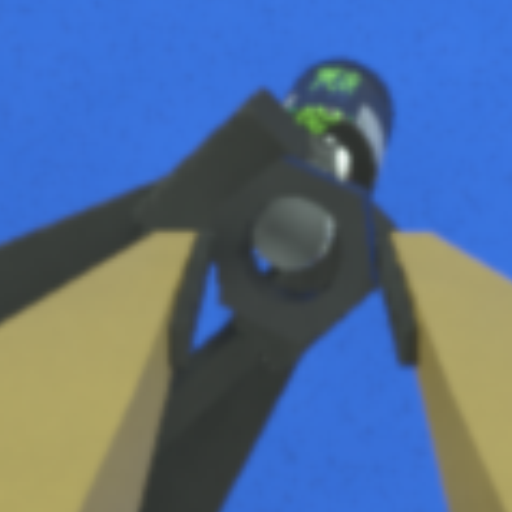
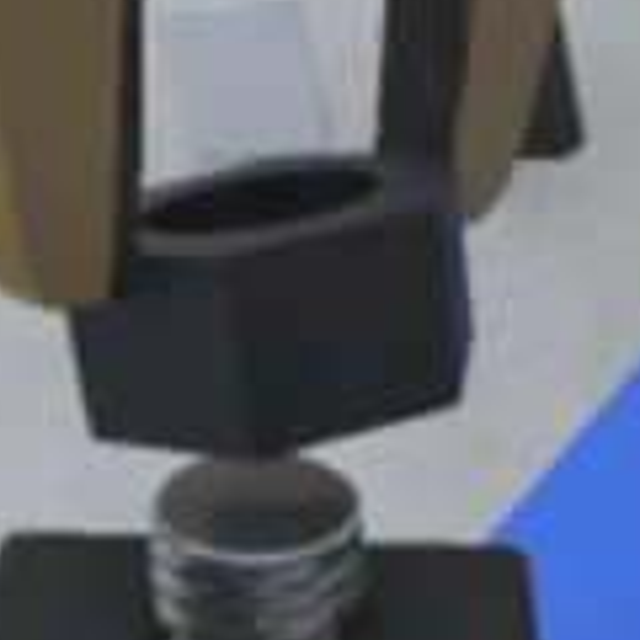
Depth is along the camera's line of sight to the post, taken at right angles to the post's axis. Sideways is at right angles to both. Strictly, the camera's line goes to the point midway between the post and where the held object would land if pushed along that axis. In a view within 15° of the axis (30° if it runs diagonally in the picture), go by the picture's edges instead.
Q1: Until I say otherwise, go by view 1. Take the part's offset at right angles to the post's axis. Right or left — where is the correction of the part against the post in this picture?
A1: Left
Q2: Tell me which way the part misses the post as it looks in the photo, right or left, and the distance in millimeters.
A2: Right, 2 millimeters
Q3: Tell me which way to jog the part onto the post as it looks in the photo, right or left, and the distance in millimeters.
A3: Left, 2 millimeters
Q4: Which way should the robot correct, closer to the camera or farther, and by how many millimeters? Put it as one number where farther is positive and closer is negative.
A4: +1 mm
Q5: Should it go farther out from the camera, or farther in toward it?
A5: Farther out from the camera, 1 mm.
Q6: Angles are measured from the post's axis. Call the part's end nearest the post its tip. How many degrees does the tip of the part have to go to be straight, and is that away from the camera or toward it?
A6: 13°, toward the camera
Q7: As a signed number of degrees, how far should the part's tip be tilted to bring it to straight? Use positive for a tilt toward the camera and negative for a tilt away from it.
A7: +13°
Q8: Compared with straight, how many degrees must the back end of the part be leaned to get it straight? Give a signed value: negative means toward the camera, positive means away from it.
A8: +13°
